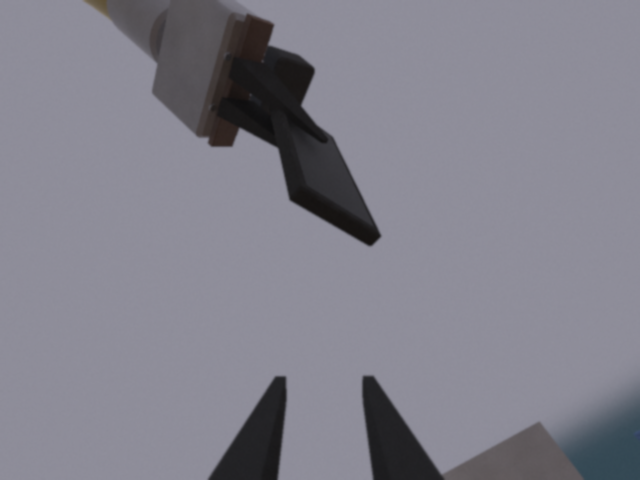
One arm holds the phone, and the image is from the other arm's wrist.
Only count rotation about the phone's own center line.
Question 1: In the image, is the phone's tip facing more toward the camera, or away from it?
Toward
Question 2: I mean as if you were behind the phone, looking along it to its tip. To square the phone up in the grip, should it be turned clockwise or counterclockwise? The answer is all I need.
Clockwise
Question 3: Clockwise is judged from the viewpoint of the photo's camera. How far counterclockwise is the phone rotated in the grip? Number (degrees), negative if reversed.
-15
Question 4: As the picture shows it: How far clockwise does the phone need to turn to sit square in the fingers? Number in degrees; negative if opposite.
-15
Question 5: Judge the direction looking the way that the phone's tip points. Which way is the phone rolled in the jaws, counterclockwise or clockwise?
Counterclockwise
